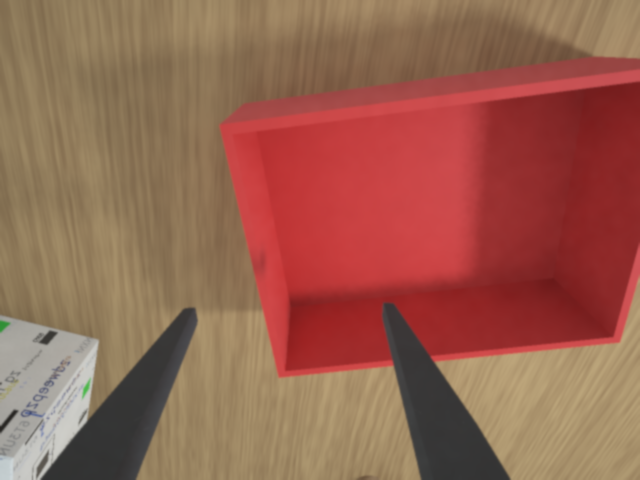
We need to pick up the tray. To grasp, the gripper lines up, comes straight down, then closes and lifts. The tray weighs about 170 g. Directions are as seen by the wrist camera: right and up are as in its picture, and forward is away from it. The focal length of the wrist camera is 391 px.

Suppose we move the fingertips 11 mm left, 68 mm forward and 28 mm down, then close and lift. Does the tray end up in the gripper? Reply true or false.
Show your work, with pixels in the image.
Open fingertips: (216, 340) and (344, 337)
Their height above the table: 32 mm
Way in: a finger hits the tray at (348, 364).
Answer: false

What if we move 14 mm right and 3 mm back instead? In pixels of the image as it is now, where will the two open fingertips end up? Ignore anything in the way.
(229, 315) and (419, 310)

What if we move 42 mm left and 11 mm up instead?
(88, 284) and (274, 280)
